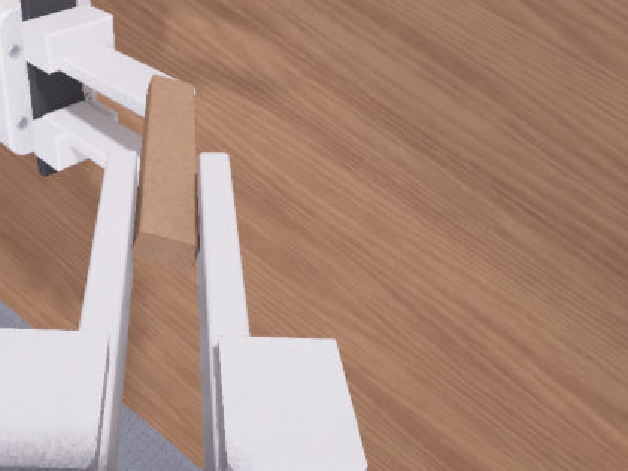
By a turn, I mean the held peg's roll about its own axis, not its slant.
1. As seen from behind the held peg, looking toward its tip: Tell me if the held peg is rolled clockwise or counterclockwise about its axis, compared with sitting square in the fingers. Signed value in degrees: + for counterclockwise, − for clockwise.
-17
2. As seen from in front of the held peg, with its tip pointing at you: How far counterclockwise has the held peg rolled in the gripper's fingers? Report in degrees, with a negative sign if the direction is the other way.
+17
